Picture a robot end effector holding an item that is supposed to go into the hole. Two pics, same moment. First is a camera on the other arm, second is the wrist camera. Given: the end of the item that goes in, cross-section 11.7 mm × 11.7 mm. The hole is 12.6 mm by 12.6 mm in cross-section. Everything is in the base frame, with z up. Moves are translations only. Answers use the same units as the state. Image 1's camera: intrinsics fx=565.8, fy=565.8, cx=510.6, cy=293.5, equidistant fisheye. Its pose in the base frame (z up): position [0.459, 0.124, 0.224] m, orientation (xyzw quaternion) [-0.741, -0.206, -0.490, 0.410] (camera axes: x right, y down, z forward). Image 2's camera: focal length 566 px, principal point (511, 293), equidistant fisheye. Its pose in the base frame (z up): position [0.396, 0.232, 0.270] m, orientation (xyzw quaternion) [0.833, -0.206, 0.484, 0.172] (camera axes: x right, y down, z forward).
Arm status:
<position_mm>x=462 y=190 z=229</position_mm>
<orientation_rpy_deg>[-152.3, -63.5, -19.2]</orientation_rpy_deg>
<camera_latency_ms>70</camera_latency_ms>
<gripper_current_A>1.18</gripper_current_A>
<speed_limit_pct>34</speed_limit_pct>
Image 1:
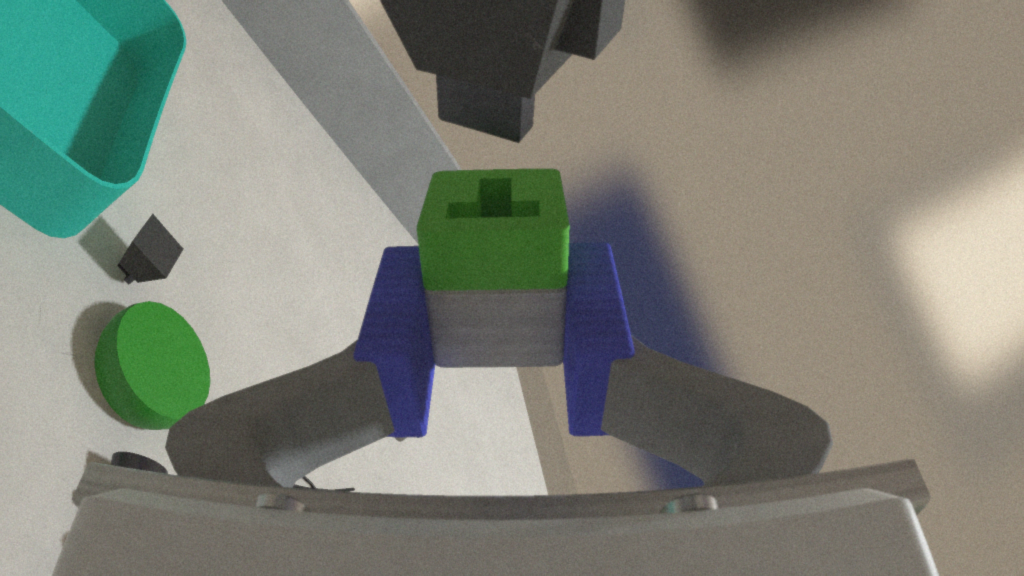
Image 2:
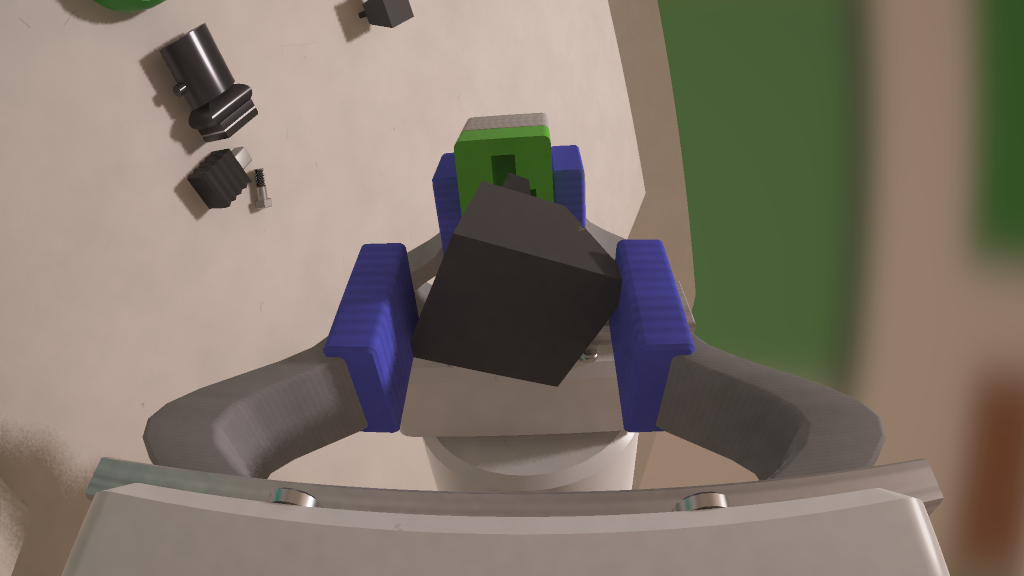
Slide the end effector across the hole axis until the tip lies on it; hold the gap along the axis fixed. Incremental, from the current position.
x=0 y=-1 z=-1
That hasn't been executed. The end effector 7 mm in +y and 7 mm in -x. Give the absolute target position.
x=455 y=197 z=229
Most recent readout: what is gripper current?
1.18 A
